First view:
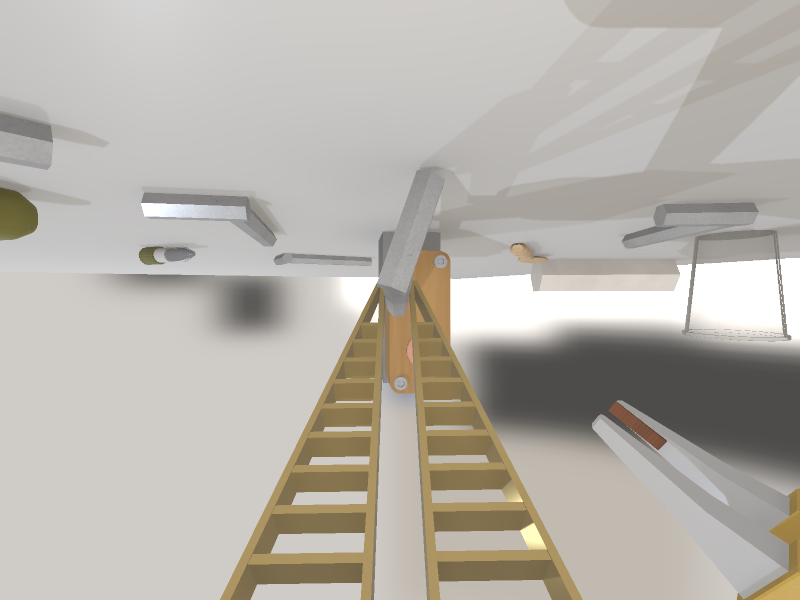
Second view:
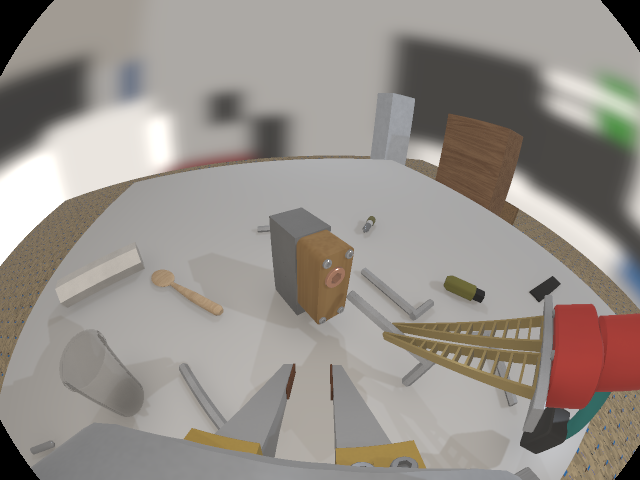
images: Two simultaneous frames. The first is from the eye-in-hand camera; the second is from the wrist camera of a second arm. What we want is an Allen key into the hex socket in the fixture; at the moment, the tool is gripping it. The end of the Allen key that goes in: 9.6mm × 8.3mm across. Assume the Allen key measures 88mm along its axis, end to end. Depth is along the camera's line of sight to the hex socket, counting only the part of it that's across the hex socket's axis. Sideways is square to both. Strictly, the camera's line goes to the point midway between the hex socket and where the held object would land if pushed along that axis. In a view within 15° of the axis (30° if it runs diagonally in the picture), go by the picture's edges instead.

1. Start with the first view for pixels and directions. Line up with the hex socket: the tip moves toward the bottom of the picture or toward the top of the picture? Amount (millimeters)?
down, 21.7 mm

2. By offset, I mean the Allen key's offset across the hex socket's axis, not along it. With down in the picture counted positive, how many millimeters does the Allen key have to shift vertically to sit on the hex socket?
21.7 mm

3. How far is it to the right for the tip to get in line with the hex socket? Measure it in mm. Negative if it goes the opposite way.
+13.9

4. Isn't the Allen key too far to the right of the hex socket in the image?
No

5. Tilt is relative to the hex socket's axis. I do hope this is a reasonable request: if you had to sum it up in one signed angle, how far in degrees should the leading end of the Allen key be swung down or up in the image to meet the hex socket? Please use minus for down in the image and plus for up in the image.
+9°

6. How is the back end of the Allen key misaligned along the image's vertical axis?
Tilted up

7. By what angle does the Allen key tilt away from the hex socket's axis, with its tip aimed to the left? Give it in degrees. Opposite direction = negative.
-6

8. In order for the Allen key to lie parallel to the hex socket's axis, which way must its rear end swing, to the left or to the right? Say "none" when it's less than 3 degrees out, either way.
right

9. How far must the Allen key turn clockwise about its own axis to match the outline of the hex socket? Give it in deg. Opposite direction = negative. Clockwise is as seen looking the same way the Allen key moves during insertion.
-20

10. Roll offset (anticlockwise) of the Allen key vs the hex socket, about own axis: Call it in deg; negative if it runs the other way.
-20
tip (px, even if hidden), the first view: [397, 308]
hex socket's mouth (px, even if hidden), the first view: [424, 351]
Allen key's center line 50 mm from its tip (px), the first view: [397, 292]
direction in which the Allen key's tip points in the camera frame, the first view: [-0.01, 0.14, 0.99]
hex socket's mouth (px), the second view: [336, 278]
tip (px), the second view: [349, 294]
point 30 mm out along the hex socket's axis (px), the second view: [365, 302]
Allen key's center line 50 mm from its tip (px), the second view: [396, 334]
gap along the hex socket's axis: 3.6 mm
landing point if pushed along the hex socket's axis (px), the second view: [346, 291]
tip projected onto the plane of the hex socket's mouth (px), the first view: [396, 308]

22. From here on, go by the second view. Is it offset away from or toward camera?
Away

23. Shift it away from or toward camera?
Toward

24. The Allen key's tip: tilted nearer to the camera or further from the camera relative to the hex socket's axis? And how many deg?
nearer, 11 degrees

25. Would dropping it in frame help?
No

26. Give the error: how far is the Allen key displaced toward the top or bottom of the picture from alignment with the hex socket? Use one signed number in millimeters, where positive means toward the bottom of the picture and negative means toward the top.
+2.5 mm
